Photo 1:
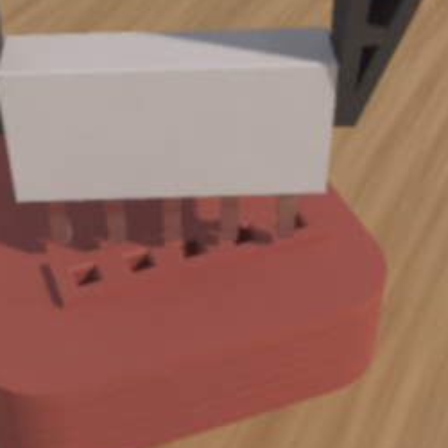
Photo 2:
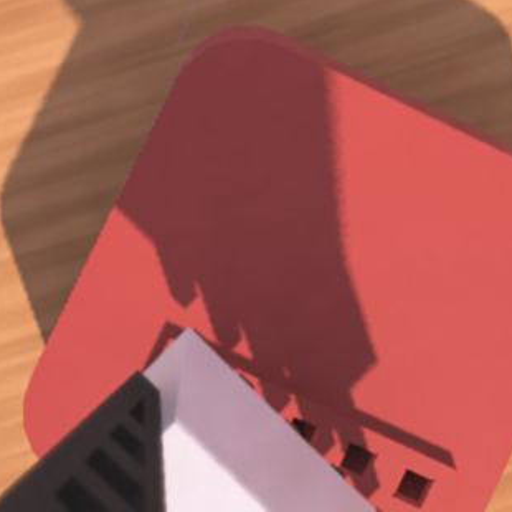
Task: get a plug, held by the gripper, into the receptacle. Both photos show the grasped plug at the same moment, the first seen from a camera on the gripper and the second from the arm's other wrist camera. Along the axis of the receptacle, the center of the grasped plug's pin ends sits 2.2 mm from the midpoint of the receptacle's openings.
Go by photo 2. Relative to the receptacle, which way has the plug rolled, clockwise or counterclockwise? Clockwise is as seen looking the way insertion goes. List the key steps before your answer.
Across its leading end, its midline runs from (279, 438) to (293, 424)
Matched to the receptacle, that would run from (281, 440) to (290, 422)
So it's rolled about 19° clockwise
Final answer: clockwise
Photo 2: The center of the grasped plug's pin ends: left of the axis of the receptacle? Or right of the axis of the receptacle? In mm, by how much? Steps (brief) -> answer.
Leading end at (286, 431), receptacle at (300, 435)
Gap along the axis ≈ 2.2 mm
Pushed straight in, it lands at (285, 422)
Its miss has a component of 13.3 px left
Scale that way ≈ 7.95 px/mm
Offset = 13.3 / 7.95 = 1.7 mm
Final answer: left, 1.7 mm
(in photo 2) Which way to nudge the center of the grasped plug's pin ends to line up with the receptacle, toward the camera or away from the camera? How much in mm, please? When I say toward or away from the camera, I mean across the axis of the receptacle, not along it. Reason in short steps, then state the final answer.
Photo 2: leading end at (286, 431), receptacle at (300, 435)
Photo 1: leading end at (173, 236), receptacle at (191, 246)
Let g be the gap along the axis, d the offset away from photo 2's camera, and s the offset to the right in photo 2
s ≈ -1.7 mm
In photo 2 it looks -0.7 mm out along the axis: 0.47 g + 0.88 d + 0.01 s = -0.7
In photo 1 it looks 1.6 mm out along the axis: 0.74 g - 0.42 d + 0.54 s = 1.6
Solving: g = 2.3 mm, d = -2.0 mm
Final answer: away, 2.0 mm
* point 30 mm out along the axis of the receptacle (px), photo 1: (189, 70)
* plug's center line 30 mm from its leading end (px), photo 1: (166, 56)
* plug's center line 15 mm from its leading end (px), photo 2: (291, 503)
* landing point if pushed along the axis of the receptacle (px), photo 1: (173, 247)
